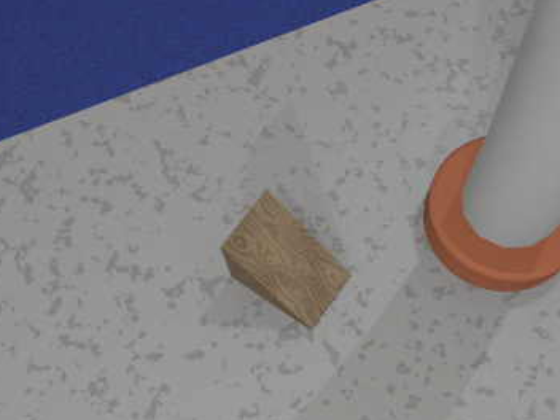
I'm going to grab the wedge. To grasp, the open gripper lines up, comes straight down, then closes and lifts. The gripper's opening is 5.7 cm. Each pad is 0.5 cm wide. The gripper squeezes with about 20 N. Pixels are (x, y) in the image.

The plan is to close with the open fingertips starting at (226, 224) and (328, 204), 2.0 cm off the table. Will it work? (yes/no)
no
